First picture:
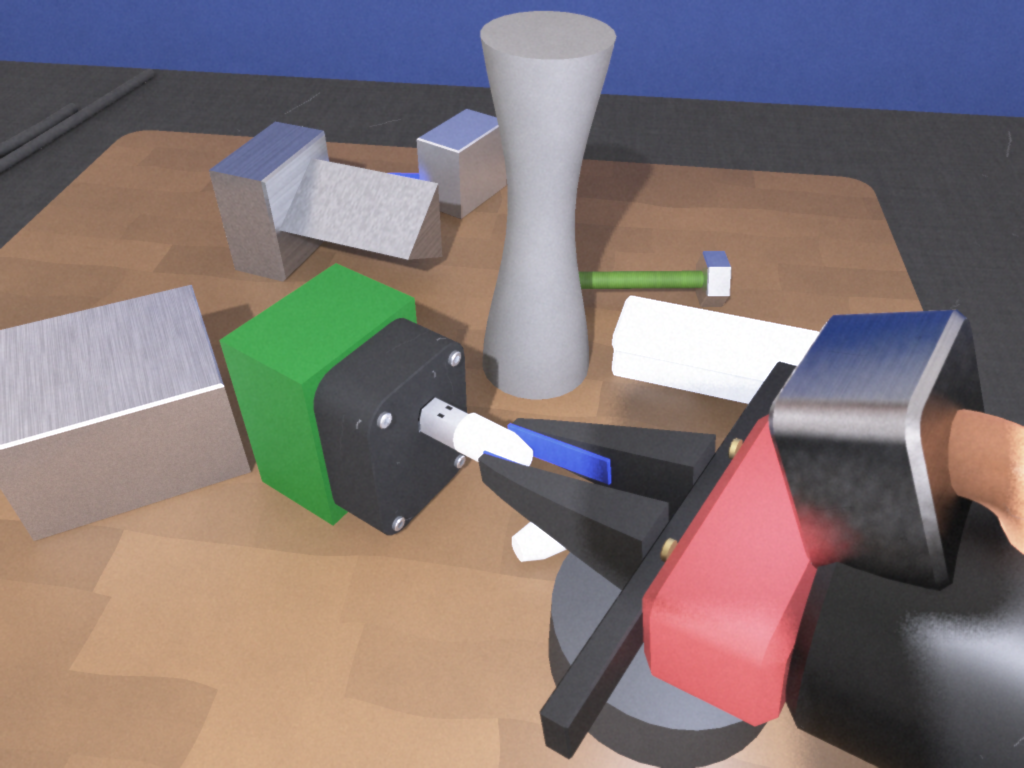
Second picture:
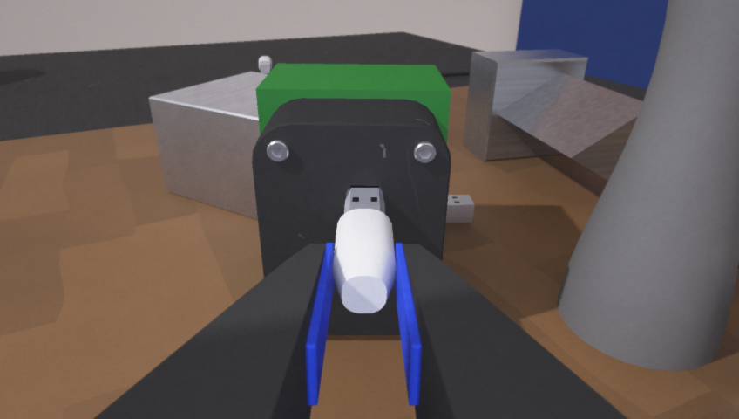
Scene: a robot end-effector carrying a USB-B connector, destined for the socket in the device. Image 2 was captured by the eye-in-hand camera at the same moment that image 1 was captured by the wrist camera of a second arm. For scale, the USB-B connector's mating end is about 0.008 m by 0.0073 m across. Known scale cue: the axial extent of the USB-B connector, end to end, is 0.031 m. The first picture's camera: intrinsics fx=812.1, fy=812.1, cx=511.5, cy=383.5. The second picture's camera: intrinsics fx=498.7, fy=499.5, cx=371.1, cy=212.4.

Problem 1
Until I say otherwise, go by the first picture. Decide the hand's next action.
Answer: It's lined up and straight, so guide it straight in.
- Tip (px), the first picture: (428, 412)
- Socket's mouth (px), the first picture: (428, 412)
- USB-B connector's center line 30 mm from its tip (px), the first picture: (521, 460)
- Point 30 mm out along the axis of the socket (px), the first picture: (520, 460)
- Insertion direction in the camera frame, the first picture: [-0.83, -0.39, 0.41]
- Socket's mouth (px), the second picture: (364, 203)
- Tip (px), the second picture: (364, 203)
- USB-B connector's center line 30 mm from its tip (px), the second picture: (364, 290)
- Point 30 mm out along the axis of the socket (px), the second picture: (363, 290)
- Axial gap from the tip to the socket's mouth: 0 mm
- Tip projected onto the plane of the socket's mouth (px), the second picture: (364, 203)
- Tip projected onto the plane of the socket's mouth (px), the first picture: (428, 412)
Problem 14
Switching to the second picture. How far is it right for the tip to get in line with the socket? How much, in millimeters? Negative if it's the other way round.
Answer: 0
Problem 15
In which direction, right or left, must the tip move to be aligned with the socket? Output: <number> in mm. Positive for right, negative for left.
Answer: 0
